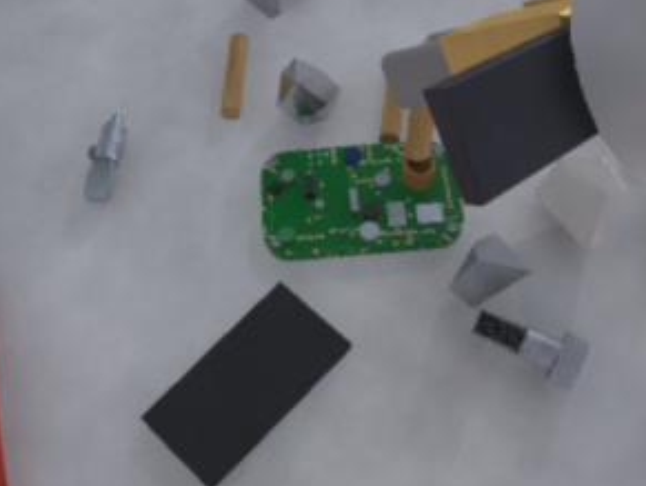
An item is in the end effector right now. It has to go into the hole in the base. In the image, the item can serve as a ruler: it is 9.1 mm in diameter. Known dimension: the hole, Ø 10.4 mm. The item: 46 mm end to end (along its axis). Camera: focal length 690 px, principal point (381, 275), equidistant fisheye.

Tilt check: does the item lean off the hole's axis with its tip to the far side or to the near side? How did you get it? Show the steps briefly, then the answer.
Tip at (416, 151)
20 mm back along its center line: (423, 110)
If it were straight, that would be at (420, 116)
The difference has a component of 6.6 px to the far side
At about 2.39 px/mm, that's 6.6 / 2.39 = 2.8 mm
Its upper end leans asin(2.8 / 20) = 8° that way, so its tip points to the near side
Answer: near side
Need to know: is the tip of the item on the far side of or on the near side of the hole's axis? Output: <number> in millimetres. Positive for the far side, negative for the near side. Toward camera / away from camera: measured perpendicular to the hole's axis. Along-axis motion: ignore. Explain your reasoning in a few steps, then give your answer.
Tip at (416, 151), hole at (419, 162)
Gap along the axis ≈ 28.2 mm
Pushed straight in, it lands at (411, 193)
Its miss has a component of 31.8 px to the near side
Scale that way ≈ 2.15 px/mm
Offset = 31.8 / 2.15 = 14.8 mm
Answer: -14.8
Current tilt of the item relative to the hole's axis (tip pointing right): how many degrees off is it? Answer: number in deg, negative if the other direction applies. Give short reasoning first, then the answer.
Tip at (416, 151)
20 mm back along its center line: (423, 110)
If it were straight, that would be at (420, 116)
The difference has a component of 2.1 px right
At about 3.09 px/mm, that's 2.1 / 3.09 = 0.7 mm
Its upper end leans asin(0.7 / 20) = 2° that way, so its tip points left
Answer: -2
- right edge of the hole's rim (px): (432, 164)
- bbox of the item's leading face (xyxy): [403, 142, 429, 161]
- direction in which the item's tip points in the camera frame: [-0.07, 0.54, 0.84]
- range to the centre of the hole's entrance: 27.2 cm
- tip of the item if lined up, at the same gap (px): (424, 118)
